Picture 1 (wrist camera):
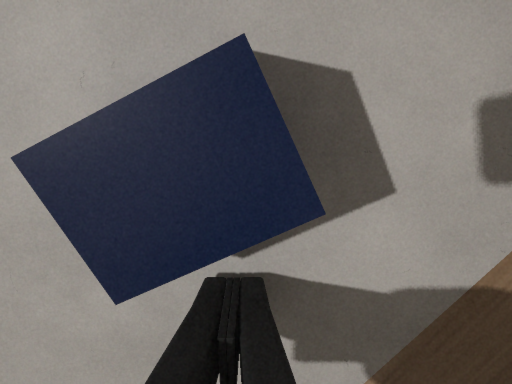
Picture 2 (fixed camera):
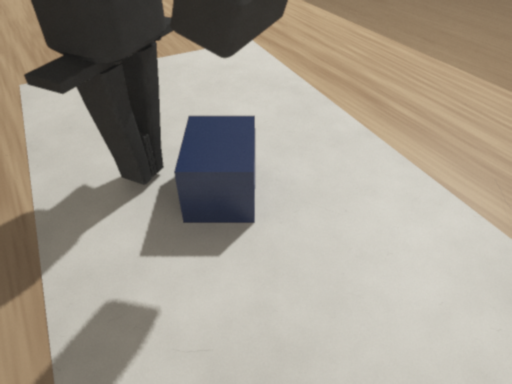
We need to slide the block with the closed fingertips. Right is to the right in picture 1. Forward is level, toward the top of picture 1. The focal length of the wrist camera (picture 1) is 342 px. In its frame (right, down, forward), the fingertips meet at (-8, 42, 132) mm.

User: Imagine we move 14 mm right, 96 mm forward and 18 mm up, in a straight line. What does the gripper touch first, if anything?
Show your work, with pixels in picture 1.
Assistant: Path of the gripper's tip: (234, 300) to (279, 16)
Height above the table: 5 mm to 23 mm
After 22 mm, a finger hits the block at (179, 277).
Answer: The block
